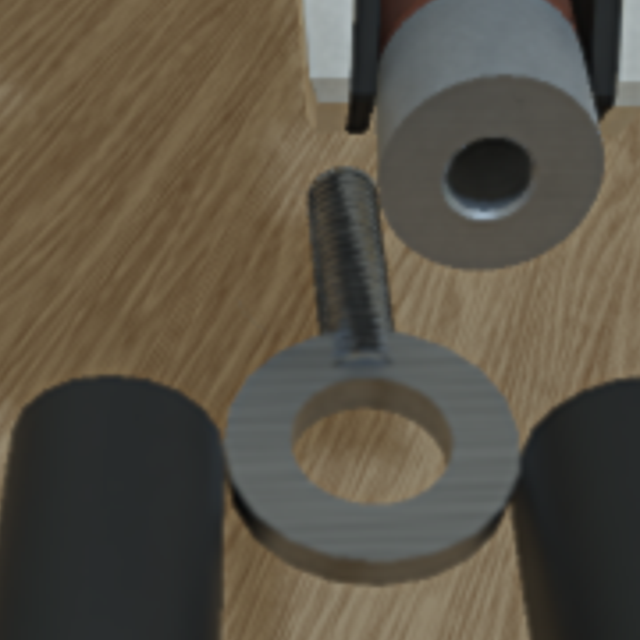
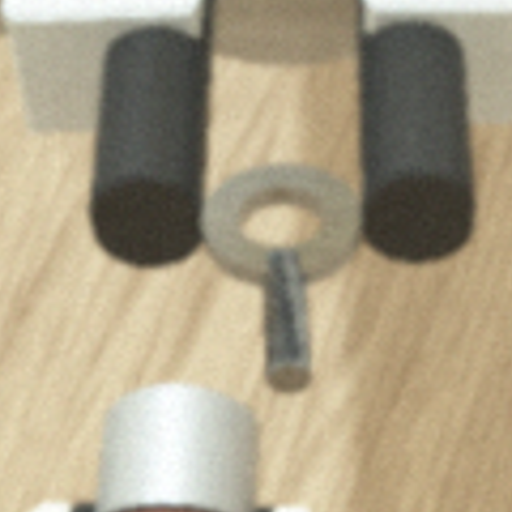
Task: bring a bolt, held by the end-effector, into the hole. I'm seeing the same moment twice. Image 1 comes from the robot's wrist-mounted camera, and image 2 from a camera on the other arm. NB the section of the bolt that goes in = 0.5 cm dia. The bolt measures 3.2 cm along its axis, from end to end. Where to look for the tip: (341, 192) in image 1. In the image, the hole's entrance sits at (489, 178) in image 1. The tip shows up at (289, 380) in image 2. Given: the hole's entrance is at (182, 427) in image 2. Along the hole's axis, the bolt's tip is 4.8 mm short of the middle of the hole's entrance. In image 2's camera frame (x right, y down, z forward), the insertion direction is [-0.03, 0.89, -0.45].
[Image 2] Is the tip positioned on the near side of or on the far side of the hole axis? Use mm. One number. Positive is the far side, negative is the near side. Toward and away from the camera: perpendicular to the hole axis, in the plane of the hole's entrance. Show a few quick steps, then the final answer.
Image 2: tip at (289, 380), hole at (182, 427)
Image 1: tip at (341, 192), hole at (489, 178)
Let g be the gap along the axis, d the offset away from image 2's camera, and s the offset to the right in image 2
s ≈ 10.5 mm
In image 2 it looks 5.7 mm out along the axis: 0.86 g - 0.51 d + 0.02 s = 5.7
In image 1 it looks -1.0 mm out along the axis: 0.54 g + 0.83 d - 0.12 s = -1.0
Solving: g = 4.7 mm, d = -2.8 mm
Answer: -2.8
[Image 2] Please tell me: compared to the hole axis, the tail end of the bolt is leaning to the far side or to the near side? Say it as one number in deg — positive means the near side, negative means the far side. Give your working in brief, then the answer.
Tip at (289, 380)
30 mm back along its center line: (280, 183)
If it were straight, that would be at (300, 153)
The difference has a component of 27.6 px to the far side
At about 5.62 px/mm, that's 27.6 / 5.62 = 4.9 mm
Its tail end leans asin(4.9 / 30) = 9° that way, so its tip points to the near side
Answer: -9
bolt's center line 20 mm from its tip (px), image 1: (365, 415)
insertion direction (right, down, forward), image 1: [0.07, -0.75, 0.65]
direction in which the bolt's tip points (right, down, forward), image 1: [-0.02, -0.85, 0.53]
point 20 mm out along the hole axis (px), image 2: (195, 268)
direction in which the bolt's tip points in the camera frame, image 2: [0.05, 0.81, -0.59]
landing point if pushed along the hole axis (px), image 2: (287, 420)
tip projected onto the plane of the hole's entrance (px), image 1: (341, 155)
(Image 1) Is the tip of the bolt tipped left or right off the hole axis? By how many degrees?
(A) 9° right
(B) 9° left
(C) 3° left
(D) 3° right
C
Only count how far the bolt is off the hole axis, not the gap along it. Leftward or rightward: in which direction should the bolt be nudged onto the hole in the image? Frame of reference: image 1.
Rightward
